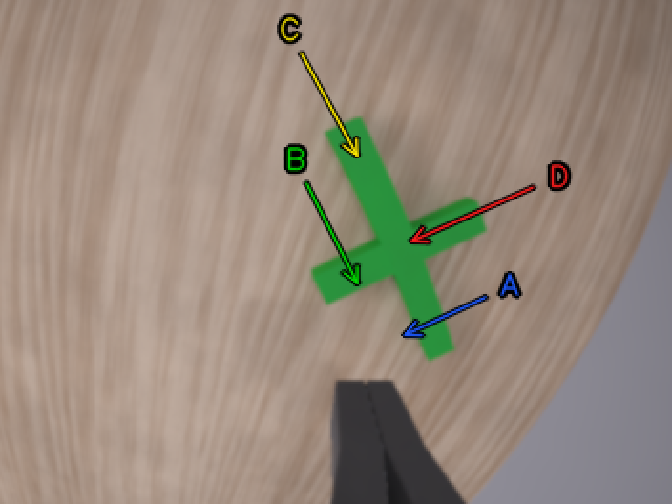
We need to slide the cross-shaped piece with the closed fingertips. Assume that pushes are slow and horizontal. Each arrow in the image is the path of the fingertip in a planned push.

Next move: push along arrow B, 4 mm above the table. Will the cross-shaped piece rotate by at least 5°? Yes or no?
Yes
